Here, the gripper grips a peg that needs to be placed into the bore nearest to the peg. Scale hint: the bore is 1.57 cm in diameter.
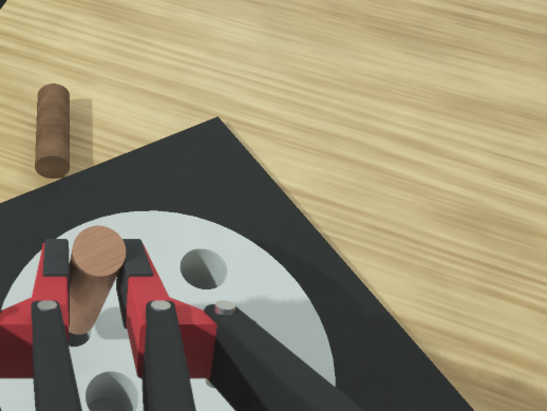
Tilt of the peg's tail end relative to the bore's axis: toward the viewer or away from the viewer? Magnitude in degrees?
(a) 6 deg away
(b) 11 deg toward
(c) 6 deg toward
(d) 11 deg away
b
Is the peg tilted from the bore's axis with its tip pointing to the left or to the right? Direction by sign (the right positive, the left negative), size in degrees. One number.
-3
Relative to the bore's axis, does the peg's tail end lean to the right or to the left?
Right
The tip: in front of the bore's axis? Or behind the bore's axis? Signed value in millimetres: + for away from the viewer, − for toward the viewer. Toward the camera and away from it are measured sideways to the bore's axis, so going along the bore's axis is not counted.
-0.6
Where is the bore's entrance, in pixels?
(74, 329)
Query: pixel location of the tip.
(78, 316)
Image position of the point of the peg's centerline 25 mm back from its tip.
(83, 300)
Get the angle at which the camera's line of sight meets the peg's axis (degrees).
14
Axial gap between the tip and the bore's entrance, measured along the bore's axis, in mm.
14.5 mm
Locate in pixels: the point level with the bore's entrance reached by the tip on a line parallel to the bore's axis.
(77, 330)
